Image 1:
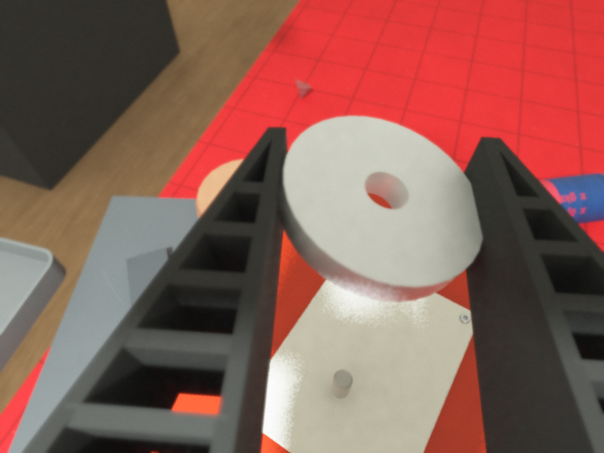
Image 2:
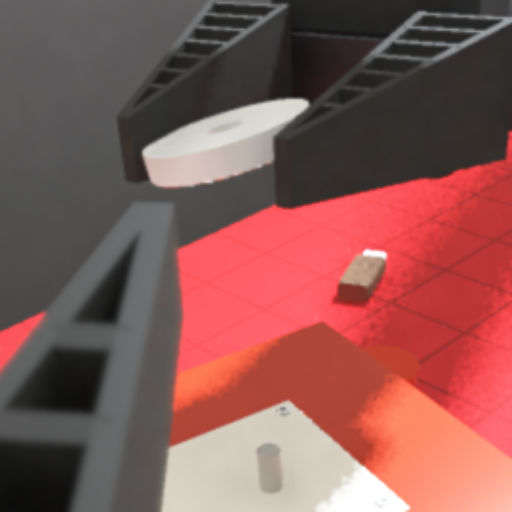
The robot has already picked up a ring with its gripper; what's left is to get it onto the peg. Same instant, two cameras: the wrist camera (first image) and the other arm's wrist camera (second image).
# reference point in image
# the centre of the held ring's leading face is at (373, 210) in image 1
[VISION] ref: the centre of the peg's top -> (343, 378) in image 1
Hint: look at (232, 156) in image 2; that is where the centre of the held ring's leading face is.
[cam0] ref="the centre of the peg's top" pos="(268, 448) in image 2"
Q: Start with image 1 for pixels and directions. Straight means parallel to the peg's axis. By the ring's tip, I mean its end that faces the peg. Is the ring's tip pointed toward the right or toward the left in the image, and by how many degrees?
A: Toward the left, 14°

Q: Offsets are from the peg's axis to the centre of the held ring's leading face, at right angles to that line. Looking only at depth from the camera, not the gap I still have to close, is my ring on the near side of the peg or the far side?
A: It's on the far side.

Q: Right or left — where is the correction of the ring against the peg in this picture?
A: Right

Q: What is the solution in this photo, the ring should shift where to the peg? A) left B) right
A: B

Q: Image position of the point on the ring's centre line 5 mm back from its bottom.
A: (383, 195)

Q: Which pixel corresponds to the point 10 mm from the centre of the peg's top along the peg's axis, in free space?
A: (345, 370)

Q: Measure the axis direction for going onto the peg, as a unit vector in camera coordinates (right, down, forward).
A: [0.00, 0.58, 0.81]

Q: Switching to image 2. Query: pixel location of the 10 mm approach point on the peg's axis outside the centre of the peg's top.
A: (266, 421)

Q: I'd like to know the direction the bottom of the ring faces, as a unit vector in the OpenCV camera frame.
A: [0.27, 0.84, 0.46]

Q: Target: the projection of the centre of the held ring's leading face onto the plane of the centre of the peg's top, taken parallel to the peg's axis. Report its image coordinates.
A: (259, 464)

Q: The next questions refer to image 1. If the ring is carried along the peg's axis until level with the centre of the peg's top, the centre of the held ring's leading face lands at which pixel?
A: (339, 358)
